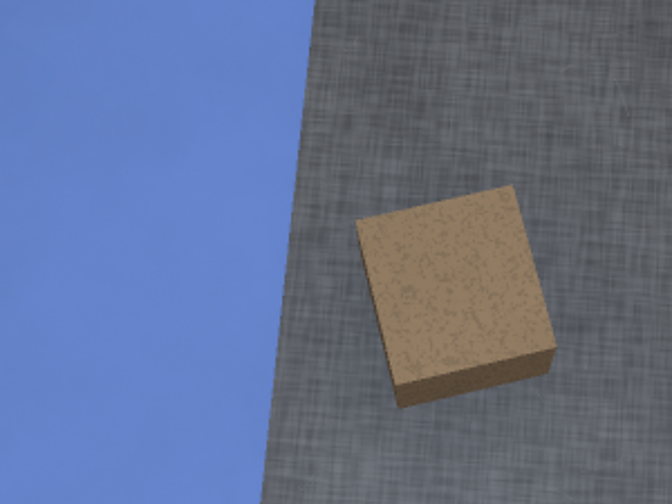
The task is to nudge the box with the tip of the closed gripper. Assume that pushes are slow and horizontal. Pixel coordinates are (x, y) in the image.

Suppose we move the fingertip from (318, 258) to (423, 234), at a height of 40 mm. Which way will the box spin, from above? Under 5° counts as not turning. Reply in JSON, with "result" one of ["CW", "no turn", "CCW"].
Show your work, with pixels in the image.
In the image, it goes mostly right.
The center of mass is at (454, 299). Projected to the push's height, it's at (454, 289).
The push's line passes above the center of mass.
Pushing right, above the center of mass, turns it clockwise.
Answer: {"result": "CW"}
